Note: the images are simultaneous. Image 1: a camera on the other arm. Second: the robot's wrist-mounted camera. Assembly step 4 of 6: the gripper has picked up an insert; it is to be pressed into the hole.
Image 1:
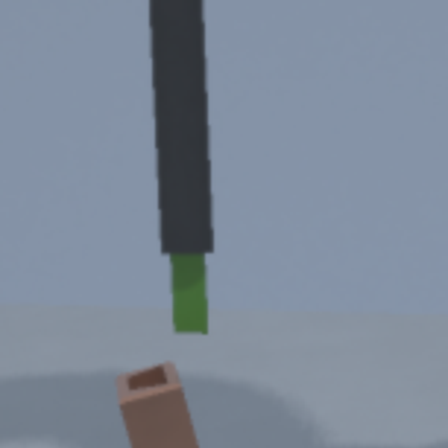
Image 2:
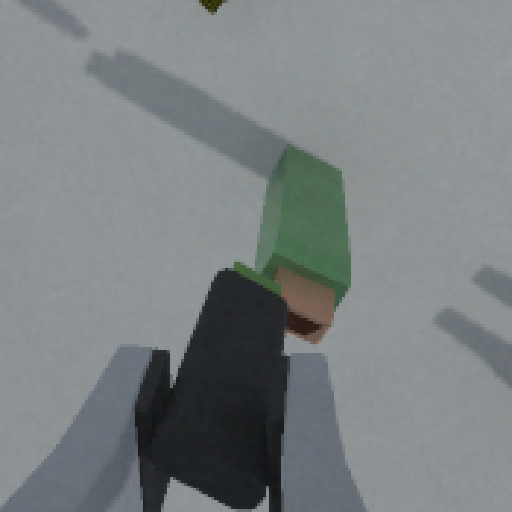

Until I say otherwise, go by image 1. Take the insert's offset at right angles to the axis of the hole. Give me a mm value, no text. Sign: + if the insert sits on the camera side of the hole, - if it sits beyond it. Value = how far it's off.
-10.8

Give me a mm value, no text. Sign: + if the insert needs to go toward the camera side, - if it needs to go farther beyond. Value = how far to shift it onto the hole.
10.8

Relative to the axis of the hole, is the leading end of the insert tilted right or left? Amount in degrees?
Left, 13°

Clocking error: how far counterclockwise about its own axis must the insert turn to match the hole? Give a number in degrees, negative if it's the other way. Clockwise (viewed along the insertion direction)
3

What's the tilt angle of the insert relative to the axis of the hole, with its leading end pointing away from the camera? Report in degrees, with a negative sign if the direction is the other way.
-3
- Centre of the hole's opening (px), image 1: (146, 379)
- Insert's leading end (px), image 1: (191, 329)
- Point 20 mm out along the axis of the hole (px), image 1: (90, 182)
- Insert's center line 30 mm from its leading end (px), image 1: (177, 37)
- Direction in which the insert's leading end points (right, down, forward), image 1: [0.03, 0.98, 0.18]
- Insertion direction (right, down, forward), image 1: [0.24, 0.94, 0.26]
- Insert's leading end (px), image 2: (253, 279)
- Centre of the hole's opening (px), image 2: (294, 322)
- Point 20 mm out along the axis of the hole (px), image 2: (284, 388)
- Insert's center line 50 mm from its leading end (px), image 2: (224, 404)
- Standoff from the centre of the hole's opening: 1.7 mm
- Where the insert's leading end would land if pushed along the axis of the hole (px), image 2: (255, 275)
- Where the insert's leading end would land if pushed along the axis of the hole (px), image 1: (195, 344)
